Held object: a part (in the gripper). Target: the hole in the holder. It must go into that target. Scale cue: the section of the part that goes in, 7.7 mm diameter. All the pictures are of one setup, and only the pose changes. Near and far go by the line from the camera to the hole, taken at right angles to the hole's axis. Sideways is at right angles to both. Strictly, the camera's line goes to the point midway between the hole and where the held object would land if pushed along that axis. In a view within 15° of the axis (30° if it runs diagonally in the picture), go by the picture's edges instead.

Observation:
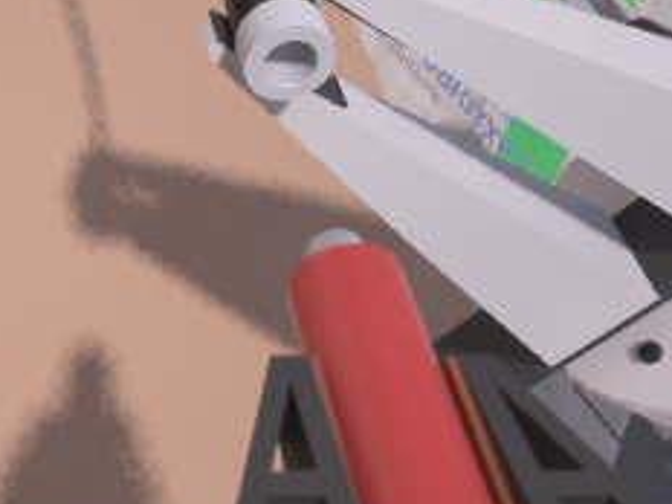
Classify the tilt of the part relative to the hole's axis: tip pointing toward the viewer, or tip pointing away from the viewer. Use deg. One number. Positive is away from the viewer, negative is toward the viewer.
5
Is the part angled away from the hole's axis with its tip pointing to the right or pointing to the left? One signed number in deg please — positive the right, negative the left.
0
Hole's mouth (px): (289, 64)

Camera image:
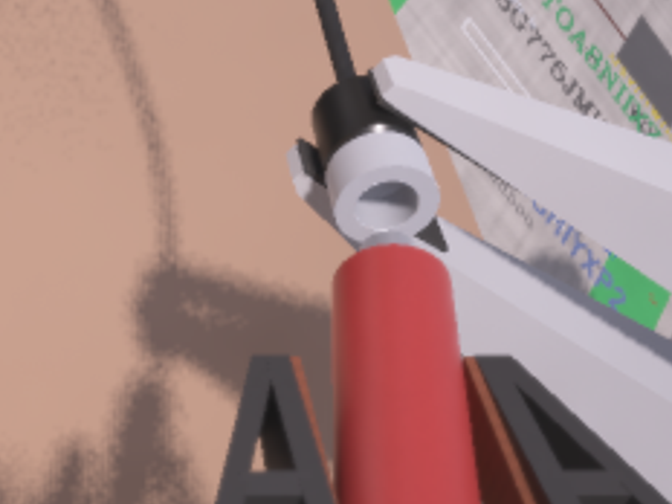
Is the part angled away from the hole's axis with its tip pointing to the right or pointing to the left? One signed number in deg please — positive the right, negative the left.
8
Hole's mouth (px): (386, 206)

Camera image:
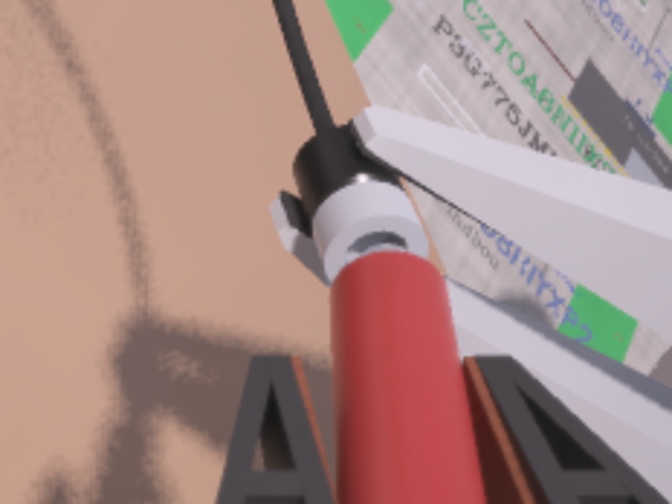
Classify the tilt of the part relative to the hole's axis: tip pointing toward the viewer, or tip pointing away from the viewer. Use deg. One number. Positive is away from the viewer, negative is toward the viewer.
9
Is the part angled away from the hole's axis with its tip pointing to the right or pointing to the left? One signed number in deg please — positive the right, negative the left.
9
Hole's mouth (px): (376, 256)

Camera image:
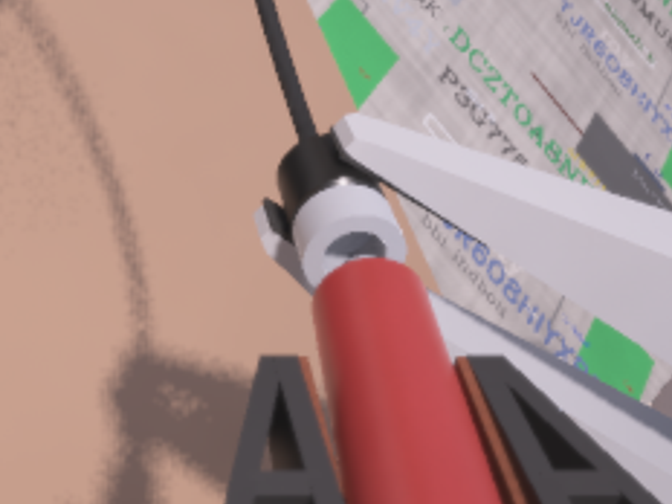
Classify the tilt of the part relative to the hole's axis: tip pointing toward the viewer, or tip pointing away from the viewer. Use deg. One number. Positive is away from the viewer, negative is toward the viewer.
8
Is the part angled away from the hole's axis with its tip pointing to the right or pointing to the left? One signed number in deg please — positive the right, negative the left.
3
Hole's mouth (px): (354, 257)
